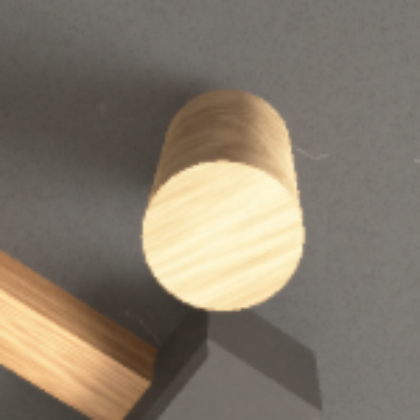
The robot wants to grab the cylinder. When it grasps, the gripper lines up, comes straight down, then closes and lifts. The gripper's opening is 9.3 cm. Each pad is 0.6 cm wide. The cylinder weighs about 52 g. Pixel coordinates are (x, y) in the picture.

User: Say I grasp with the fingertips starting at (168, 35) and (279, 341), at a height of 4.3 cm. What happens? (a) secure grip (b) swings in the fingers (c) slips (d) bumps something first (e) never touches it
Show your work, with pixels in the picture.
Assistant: Way in: clear.
The fingers overlap it by 2.8 cm from their tips.
Width at the pads: 3.9 cm
Once gripped, the pads press on it head-on.
Weight: about 52 g
Center of mass: (225, 189), 0.1 cm horizontally from the middle of where it's gripped
The pads can hold that.
Answer: a
